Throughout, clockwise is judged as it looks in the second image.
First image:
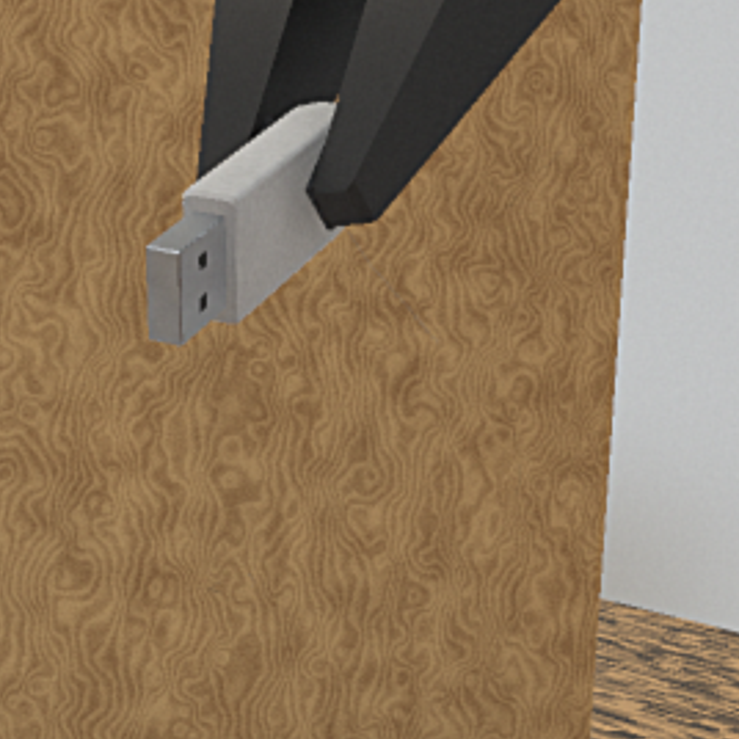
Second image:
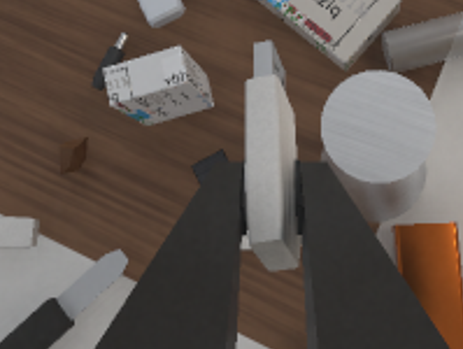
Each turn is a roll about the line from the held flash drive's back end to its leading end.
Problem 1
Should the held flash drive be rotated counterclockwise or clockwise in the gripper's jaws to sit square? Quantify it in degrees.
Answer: clockwise, 15°
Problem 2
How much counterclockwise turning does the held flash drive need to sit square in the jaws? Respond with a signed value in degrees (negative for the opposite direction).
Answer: -15
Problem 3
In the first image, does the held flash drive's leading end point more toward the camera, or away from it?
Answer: toward
